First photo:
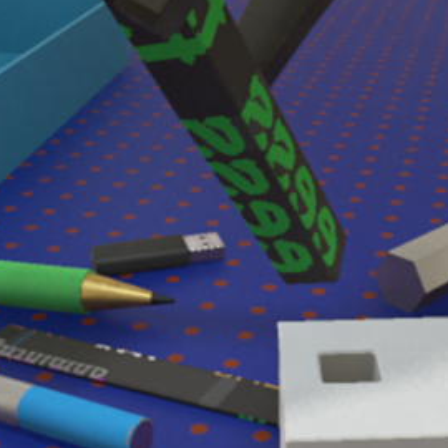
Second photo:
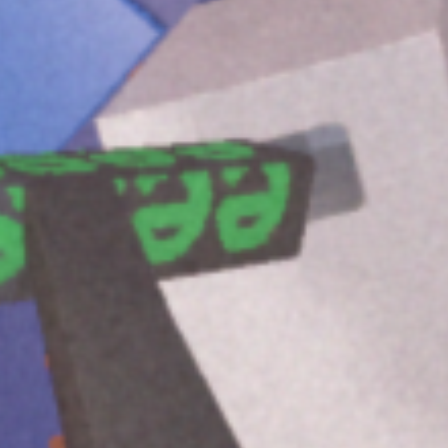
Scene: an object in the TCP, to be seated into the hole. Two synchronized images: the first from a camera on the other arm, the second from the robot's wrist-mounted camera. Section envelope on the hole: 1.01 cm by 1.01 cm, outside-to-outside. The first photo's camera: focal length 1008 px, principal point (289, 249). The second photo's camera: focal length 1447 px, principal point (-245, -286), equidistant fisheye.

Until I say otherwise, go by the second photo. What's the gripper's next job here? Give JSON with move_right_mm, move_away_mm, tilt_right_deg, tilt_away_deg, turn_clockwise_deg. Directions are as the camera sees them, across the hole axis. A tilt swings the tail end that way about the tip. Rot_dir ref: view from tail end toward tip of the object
{"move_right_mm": 3.1, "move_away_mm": 5.1, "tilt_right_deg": 34, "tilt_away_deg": 2, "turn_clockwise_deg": -19}
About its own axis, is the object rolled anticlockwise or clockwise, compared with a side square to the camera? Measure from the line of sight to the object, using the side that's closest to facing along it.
clockwise
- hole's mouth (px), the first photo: (349, 366)
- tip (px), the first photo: (315, 258)
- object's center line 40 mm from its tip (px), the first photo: (219, 92)
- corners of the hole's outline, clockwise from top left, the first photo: (318, 352), (375, 350), (382, 380), (322, 382)
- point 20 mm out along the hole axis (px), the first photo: (351, 260)
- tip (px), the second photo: (268, 197)
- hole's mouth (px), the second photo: (310, 177)
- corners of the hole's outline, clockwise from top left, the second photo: (252, 145), (343, 122), (367, 209), (276, 230)
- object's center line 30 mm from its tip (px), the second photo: (16, 225)
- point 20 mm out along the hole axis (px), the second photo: (279, 254)
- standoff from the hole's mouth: 20.3 mm
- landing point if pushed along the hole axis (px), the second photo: (300, 125)
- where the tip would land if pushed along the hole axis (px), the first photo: (315, 365)
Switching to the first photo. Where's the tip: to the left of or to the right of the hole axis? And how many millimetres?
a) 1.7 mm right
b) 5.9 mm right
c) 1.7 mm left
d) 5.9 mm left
d
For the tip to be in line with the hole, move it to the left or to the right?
right
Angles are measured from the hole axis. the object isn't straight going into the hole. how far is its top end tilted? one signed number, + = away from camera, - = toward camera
-29°
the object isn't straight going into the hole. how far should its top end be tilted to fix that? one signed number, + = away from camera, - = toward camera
+29°
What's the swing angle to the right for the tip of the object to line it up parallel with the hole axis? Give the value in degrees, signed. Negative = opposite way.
-18
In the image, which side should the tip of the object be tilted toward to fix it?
Left
